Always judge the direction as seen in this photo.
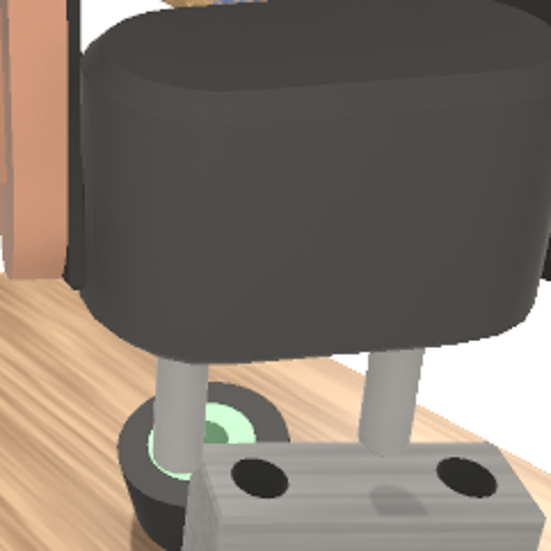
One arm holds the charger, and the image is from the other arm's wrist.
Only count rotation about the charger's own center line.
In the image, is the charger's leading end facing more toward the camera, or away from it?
Away
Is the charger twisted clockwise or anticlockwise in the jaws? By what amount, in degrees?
Anticlockwise, 4 degrees
